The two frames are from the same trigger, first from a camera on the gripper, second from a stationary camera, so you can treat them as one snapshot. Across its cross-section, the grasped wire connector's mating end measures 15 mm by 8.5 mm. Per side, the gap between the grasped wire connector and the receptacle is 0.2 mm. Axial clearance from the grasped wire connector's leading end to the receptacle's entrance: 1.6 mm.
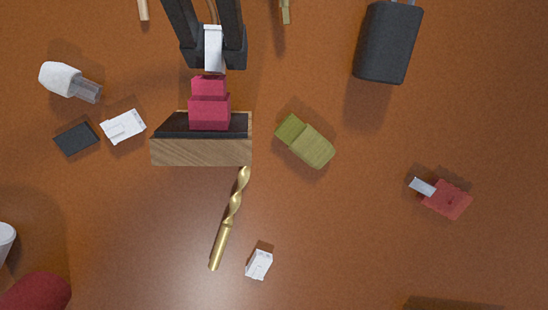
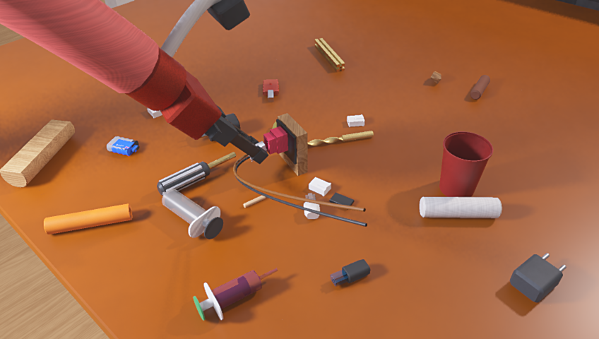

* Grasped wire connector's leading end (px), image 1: [215, 73]
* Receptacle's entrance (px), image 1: [209, 77]
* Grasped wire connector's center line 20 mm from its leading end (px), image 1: [215, 34]
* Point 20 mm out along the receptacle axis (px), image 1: [208, 36]
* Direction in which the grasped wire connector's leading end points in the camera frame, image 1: [-0.04, 0.98, 0.17]
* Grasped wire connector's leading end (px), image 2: [264, 146]
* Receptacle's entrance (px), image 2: [266, 144]
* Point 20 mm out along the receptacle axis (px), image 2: [252, 149]
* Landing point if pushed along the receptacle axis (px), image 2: [266, 146]
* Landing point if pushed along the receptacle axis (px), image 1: [215, 76]
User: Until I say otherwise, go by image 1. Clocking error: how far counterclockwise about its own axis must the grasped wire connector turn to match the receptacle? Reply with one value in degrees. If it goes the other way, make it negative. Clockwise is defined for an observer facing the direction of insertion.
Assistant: 4
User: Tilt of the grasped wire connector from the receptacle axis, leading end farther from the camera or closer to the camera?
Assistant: Closer
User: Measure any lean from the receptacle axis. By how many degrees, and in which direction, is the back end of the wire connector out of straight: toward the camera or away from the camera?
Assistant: 11°, away from the camera
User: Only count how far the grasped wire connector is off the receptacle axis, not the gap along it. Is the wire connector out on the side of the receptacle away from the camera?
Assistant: Yes
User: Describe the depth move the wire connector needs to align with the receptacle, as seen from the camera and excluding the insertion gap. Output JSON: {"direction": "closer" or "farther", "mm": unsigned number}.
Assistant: {"direction": "closer", "mm": 5}
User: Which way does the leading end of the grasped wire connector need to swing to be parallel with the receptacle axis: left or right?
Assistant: Right
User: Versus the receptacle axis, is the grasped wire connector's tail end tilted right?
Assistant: Yes
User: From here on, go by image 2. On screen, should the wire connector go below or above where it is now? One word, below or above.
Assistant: above
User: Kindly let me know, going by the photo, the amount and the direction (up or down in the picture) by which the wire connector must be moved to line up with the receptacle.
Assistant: Up, 2 mm
